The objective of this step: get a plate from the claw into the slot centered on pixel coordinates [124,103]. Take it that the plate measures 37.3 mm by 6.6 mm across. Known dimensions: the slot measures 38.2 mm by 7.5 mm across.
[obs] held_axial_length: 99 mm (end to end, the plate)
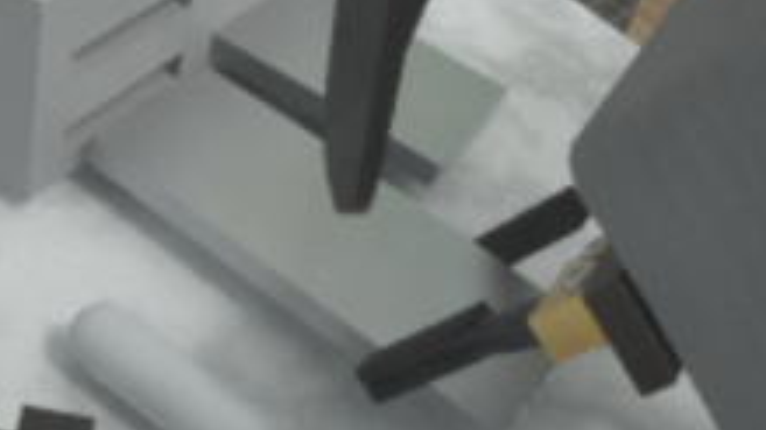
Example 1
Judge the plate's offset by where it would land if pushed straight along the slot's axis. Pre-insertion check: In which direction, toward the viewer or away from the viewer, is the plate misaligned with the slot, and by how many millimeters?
Away from the viewer, 6.7 mm
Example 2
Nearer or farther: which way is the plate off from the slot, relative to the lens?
Farther
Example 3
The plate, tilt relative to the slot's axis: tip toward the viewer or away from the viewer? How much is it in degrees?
1 degree away
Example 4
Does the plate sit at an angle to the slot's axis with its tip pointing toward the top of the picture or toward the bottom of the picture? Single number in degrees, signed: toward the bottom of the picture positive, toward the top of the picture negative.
-2
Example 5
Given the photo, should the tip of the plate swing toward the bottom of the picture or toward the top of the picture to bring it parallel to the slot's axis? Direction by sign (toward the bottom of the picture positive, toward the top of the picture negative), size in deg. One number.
2
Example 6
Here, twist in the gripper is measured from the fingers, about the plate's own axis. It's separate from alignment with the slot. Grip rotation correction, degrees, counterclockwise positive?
-4°
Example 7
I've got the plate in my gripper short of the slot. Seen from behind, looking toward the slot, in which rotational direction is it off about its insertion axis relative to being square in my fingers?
Counter-clockwise
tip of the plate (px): (149, 112)
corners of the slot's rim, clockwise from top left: (64, 130), (182, 52), (178, 79), (61, 158)
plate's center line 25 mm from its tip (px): (240, 174)
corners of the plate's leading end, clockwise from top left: (90, 136), (206, 66), (201, 90), (87, 161)
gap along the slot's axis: 2.9 mm
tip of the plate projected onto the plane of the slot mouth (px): (139, 105)
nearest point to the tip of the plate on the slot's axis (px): (135, 109)
